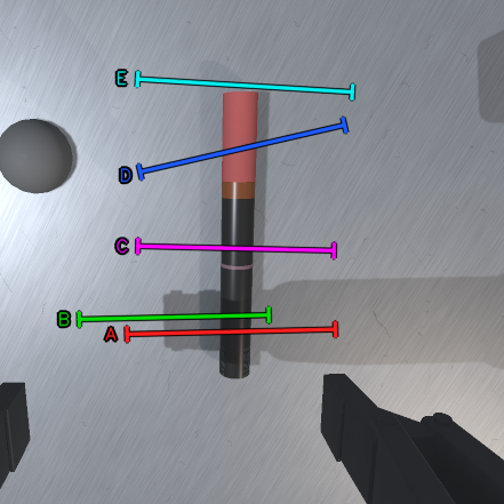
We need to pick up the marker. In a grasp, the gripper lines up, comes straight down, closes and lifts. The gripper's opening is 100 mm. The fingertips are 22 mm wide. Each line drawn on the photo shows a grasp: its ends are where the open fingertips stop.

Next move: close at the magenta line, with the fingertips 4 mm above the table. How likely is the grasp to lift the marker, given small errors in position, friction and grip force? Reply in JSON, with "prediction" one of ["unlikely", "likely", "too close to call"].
{"prediction": "likely"}
